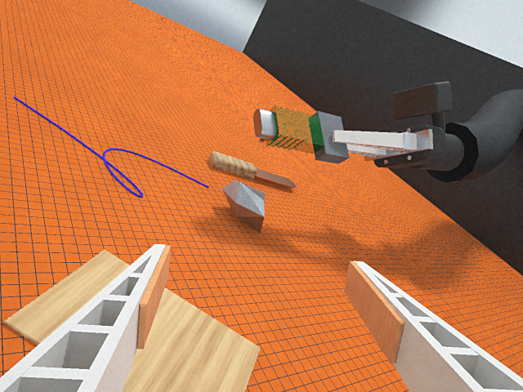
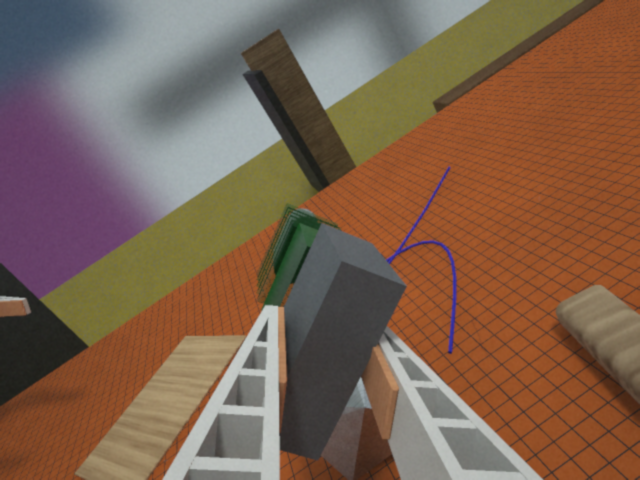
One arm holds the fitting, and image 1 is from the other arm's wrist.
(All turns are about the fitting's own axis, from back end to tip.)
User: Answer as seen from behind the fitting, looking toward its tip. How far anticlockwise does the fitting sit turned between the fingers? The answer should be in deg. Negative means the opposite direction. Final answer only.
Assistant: -17
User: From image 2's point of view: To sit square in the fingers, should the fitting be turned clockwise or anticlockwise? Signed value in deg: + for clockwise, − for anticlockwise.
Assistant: -17
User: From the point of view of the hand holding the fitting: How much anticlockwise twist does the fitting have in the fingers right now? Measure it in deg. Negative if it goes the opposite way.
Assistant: -17
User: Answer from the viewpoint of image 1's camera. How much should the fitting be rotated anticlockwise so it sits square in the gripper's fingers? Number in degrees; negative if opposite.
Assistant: -17
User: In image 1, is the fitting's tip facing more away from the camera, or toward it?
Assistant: toward
